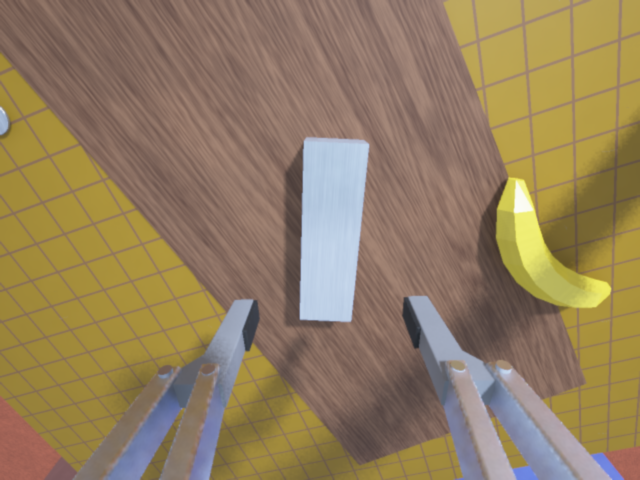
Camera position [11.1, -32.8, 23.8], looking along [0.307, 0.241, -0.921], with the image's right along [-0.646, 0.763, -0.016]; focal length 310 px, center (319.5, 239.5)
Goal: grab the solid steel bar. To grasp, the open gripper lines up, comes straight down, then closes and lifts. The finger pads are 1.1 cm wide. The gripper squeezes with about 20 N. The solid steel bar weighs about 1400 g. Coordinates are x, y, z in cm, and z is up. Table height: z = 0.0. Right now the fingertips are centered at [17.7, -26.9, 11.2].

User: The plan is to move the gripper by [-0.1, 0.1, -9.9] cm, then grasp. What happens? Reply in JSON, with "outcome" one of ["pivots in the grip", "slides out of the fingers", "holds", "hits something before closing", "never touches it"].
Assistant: {"outcome": "holds"}

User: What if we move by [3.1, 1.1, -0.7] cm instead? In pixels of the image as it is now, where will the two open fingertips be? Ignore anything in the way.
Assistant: [243, 348] and [371, 345]

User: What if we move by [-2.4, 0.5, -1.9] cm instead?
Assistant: [299, 262] and [433, 259]
